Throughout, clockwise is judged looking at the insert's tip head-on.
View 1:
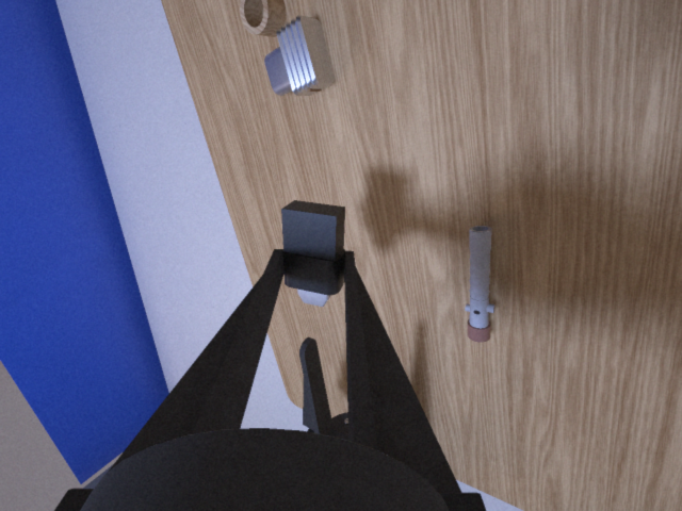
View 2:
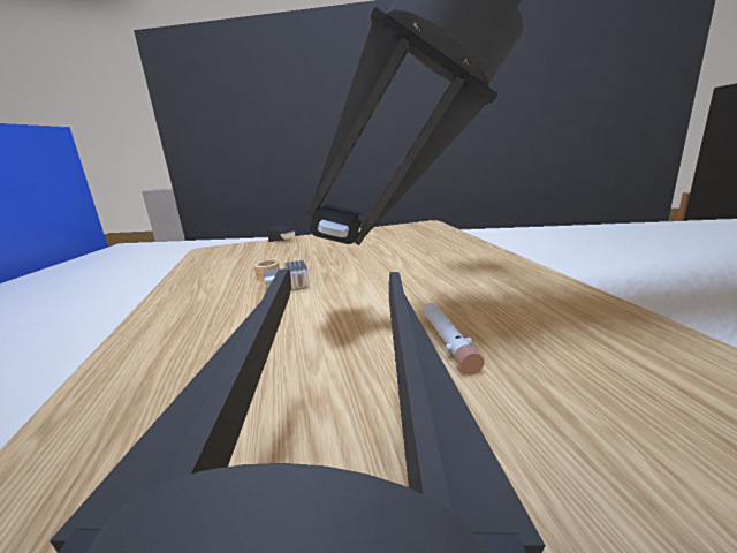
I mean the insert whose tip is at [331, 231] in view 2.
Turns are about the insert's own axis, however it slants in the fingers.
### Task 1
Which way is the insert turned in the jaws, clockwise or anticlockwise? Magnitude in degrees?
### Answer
18° anticlockwise
